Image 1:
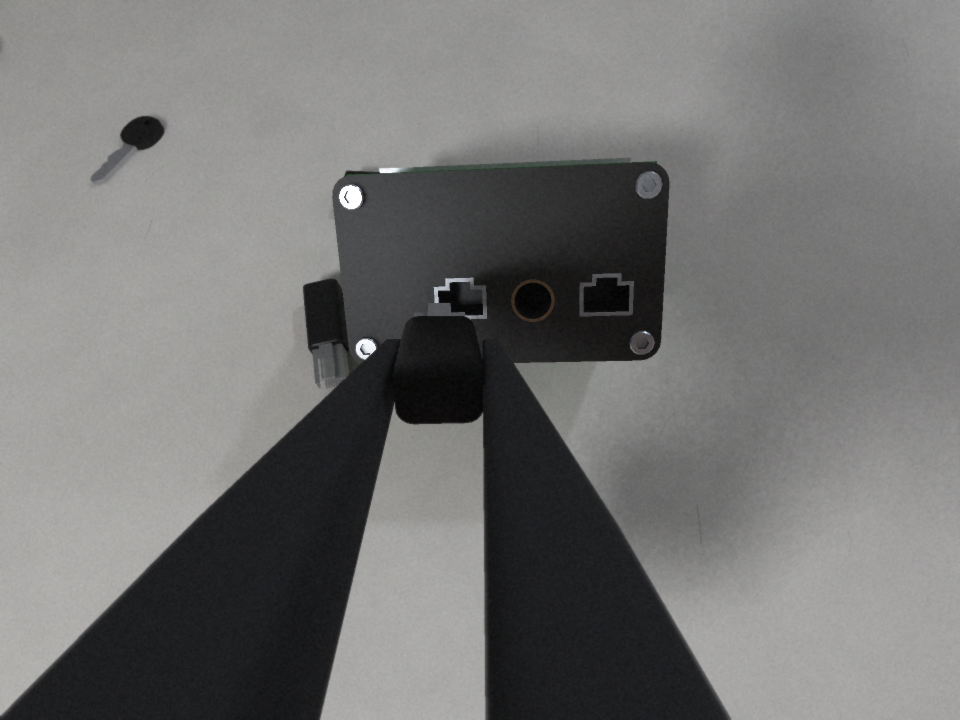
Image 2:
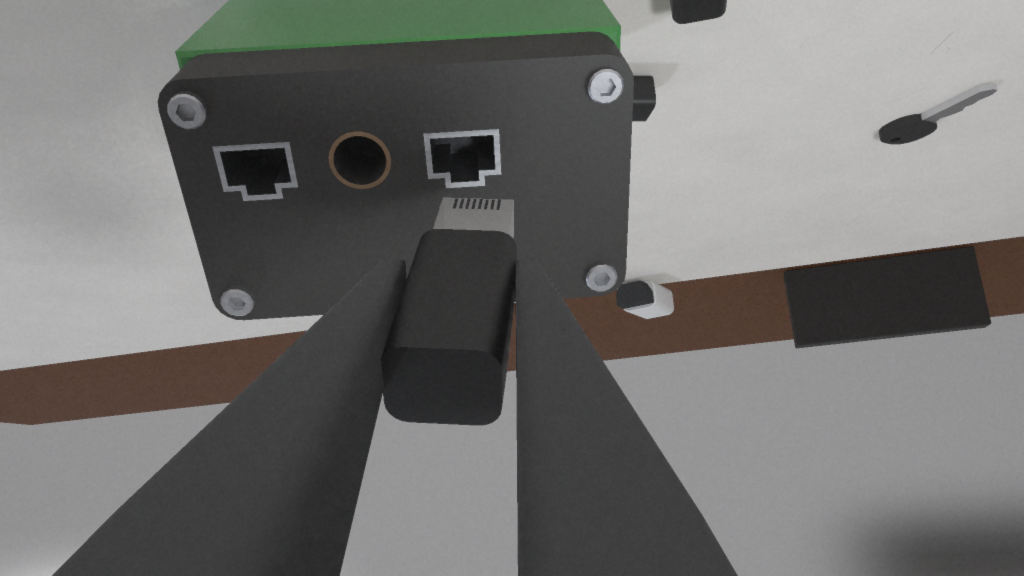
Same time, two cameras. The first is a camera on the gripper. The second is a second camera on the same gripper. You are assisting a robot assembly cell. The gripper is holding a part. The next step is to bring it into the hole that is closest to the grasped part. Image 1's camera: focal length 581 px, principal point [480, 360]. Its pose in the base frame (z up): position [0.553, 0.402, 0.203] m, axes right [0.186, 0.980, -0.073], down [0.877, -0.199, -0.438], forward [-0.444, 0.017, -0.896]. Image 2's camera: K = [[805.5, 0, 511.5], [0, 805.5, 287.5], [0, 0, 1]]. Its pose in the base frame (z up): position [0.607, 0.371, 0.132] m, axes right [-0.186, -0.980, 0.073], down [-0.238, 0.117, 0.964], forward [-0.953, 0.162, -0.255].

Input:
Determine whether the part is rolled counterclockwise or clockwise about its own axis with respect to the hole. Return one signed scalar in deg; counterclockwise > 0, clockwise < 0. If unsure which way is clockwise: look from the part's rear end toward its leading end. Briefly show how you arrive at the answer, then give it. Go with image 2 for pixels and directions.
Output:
Across its leading end, its midline runs from [443, 214] to [514, 217]
Matched to the hole, that would run from [444, 216] to [514, 215]
So it's rolled about 3° clockwise
Final answer: -3
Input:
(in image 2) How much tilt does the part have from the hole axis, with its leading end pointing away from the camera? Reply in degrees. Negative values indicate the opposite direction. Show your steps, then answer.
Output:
If it were straight, the part would be seen about 27° from end-on
It's seen about 28° from end-on
Its rear end leans 28 - 27 = 1° away from the camera, so its leading end points towards the camera
Final answer: -1
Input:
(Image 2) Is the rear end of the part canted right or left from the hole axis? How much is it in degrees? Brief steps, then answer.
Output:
Leading end at [478, 216]
30 mm back along its center line: [456, 319]
If it were straight, that would be at [485, 317]
The difference has a component of 28.8 px left
At about 7.51 px/mm, that's 28.8 / 7.51 = 3.8 mm
Its rear end leans asin(3.8 / 30) = 7° that way, so its leading end points right
Final answer: 7 degrees left
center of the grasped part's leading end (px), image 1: [439, 326]
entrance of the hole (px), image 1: [460, 302]
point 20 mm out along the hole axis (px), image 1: [452, 319]
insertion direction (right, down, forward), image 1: [0.06, -0.30, 0.95]
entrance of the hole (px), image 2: [463, 154]
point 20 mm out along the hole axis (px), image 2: [464, 199]
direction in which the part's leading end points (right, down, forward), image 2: [0.07, -0.54, 0.84]
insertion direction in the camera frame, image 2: [-0.06, -0.53, 0.85]
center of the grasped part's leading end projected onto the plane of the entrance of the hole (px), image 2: [475, 153]
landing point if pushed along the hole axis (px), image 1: [452, 302]
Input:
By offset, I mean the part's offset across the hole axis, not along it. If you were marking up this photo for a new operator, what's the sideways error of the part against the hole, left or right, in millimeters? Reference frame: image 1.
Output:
Left, 2.3 mm
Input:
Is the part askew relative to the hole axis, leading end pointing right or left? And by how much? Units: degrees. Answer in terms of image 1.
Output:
7 degrees left
